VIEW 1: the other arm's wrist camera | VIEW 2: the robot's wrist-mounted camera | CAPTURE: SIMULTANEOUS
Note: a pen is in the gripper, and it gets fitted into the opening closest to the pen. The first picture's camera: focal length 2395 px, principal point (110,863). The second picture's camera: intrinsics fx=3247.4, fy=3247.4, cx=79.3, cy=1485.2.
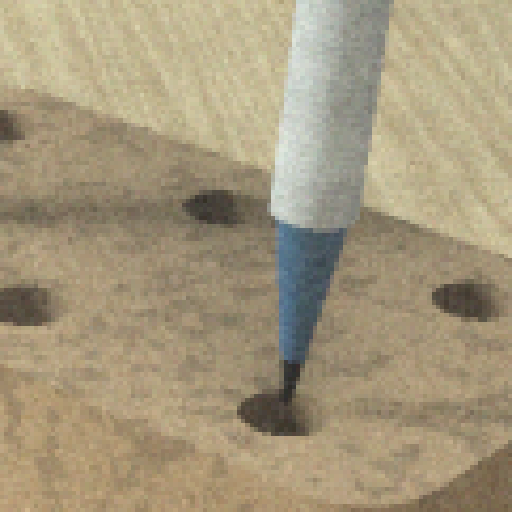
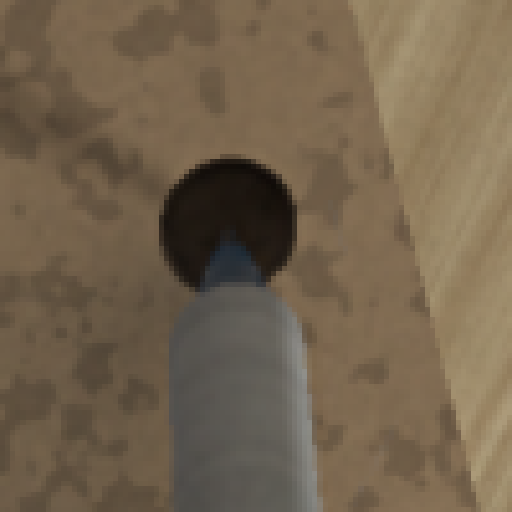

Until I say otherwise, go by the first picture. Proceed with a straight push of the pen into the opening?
No. Tilt the pen's back end 3° left and 2° towards the camera, pivoting on its leading end. Then push it straight in.
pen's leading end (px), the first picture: (286,402)
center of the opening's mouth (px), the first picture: (285,413)
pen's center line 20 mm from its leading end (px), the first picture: (319,172)
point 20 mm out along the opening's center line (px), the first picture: (304,187)
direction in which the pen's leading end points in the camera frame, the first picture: [-0.09, 0.79, 0.60]
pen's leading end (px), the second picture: (228,234)
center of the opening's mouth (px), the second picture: (228,228)
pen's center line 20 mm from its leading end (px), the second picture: (237,374)
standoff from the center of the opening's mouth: 1.0 mm
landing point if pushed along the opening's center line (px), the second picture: (227,228)
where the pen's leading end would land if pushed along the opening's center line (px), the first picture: (285,413)
